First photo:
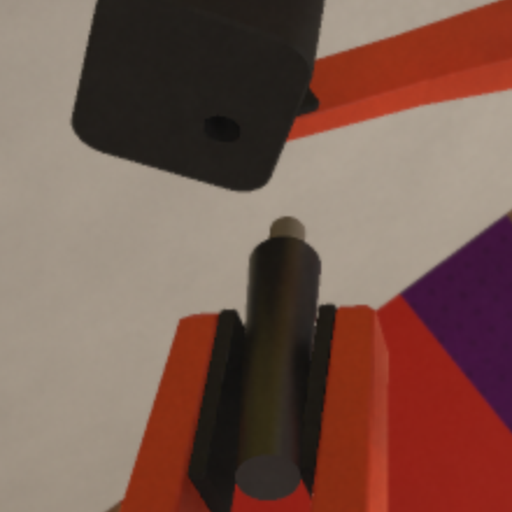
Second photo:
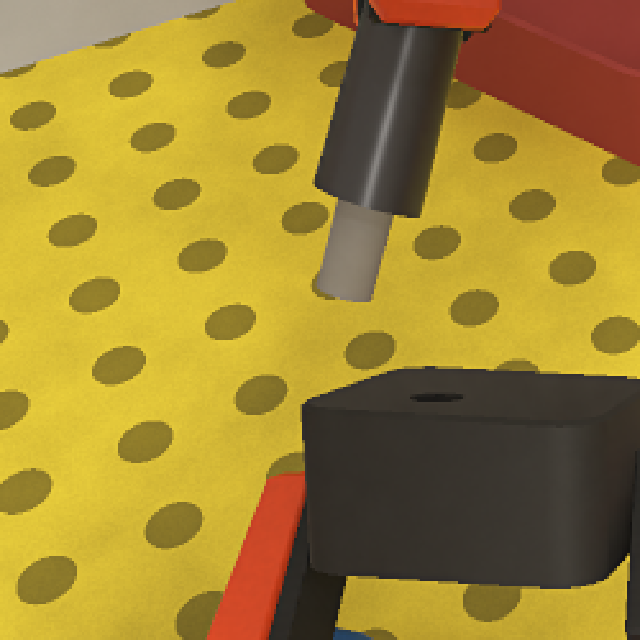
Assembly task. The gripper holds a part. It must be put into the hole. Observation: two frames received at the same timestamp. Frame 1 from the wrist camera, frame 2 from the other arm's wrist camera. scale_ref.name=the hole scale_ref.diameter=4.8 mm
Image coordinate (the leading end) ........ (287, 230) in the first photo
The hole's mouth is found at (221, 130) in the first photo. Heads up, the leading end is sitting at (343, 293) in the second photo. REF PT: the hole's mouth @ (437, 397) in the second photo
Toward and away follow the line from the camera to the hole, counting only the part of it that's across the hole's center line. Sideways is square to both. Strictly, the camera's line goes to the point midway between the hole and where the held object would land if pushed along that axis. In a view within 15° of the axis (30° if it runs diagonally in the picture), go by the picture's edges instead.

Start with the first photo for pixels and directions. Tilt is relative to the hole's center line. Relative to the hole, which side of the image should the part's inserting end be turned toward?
Right
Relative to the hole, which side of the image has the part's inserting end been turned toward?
Left
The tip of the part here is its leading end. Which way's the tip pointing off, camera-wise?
Away from the camera.
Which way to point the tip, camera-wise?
Toward the camera.
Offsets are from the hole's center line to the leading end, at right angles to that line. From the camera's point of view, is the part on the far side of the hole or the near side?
The far side
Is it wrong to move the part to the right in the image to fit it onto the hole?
Yes
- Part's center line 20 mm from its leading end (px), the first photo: (281, 318)
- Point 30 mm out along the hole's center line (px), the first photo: (181, 307)
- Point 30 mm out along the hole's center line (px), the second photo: (425, 77)
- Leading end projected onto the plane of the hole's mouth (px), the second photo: (350, 417)
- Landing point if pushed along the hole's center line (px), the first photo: (297, 171)
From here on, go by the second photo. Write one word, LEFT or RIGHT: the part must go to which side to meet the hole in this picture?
RIGHT
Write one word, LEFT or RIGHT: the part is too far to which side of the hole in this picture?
LEFT
